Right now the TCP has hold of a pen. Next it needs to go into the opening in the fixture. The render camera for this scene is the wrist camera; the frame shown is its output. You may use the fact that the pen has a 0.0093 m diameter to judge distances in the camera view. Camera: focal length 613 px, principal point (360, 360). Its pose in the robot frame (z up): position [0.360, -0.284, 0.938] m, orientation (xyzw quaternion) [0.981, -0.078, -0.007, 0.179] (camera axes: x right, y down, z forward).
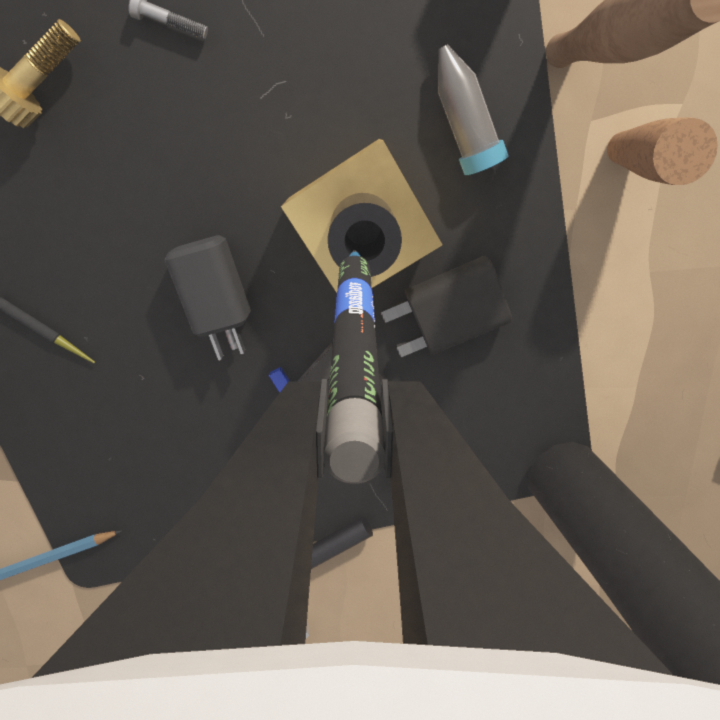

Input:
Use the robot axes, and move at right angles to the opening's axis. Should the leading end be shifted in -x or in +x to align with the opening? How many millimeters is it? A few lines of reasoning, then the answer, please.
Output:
Move right ≈ 4.4 mm, along [0.99, -0.16, 0.00]
Move down in the image ≈ 4.8 mm, along [-0.16, -0.99, 0.00]
x: 4.4 × 0.99 + 4.8 × -0.16 = 3.6 mm
=> 3.6 mm +x
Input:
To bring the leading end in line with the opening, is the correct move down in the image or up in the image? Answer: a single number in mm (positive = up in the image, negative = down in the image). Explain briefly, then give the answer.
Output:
Leading end at (354, 251), opening at (364, 240)
Gap along the axis ≈ 48.8 mm
Pushed straight in, it lands at (353, 229)
Its miss has a component of 11.9 px up in the image
Scale that way ≈ 2.48 px/mm
Offset = 11.9 / 2.48 = 4.8 mm
=> -4.8
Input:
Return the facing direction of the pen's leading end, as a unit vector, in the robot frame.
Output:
[0.02, 0.06, -1.00]
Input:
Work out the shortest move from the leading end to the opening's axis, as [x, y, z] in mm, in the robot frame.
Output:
[3.6, -5.4, 0.0]
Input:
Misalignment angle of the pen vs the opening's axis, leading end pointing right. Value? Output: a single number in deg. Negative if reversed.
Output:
0
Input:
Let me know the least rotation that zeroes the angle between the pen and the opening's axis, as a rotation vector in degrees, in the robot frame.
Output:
[-4, 1, 0]
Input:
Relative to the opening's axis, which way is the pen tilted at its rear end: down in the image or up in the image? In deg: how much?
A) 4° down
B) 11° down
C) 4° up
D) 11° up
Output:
A
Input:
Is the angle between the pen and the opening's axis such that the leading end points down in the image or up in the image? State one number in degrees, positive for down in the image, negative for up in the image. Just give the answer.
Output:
-4
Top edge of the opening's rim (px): (364, 220)
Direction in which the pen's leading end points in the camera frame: [-0.01, -0.41, 0.91]
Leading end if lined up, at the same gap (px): (368, 266)
